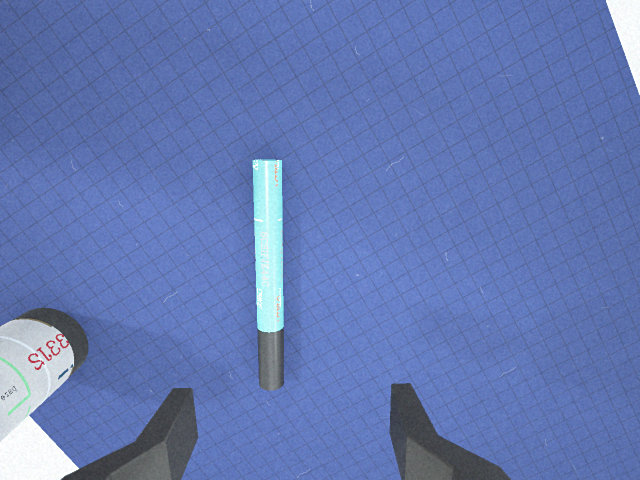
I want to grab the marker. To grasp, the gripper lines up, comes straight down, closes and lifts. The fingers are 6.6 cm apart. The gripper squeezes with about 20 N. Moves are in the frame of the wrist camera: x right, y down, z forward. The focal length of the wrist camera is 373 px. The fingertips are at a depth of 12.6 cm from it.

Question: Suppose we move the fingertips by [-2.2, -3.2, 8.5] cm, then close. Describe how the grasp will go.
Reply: The fingers miss it, and close on air.

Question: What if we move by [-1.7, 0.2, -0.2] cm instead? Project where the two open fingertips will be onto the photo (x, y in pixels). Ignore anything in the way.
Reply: [141, 423] and [339, 419]

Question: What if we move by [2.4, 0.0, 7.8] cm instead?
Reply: [286, 347] and [407, 344]

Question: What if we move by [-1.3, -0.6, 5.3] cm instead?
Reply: [205, 350] and [342, 347]

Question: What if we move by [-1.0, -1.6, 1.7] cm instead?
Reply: [184, 351] and [355, 348]
